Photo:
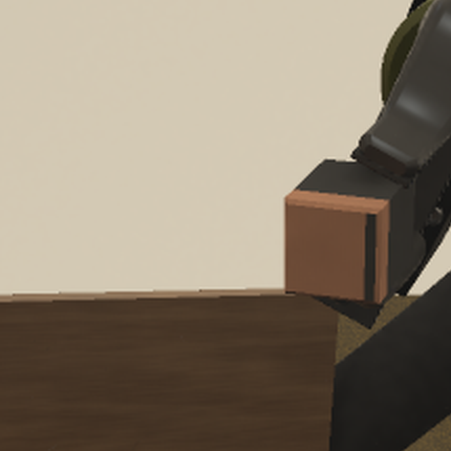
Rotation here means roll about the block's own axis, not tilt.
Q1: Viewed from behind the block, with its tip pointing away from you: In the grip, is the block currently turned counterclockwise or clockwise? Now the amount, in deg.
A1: clockwise, 24 deg
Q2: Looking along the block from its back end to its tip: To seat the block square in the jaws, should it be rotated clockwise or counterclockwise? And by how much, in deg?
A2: counterclockwise, 24 deg
